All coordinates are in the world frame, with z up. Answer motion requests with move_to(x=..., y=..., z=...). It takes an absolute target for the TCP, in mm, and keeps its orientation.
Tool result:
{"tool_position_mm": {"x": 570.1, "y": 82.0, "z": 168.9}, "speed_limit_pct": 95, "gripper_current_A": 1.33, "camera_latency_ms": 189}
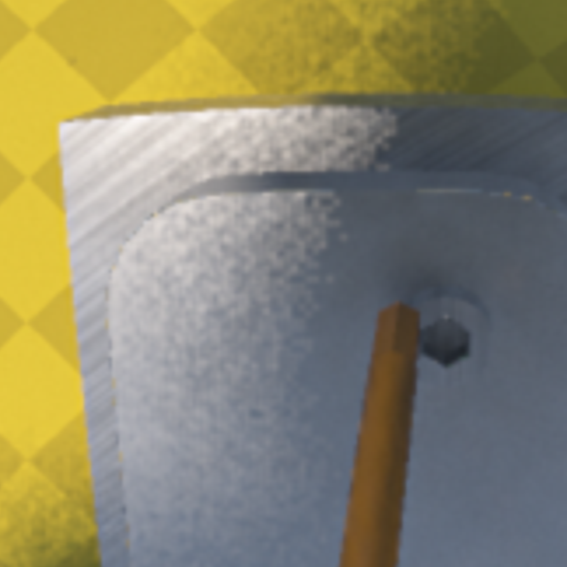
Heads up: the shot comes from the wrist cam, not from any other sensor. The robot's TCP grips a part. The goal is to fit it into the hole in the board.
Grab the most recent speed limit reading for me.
95%
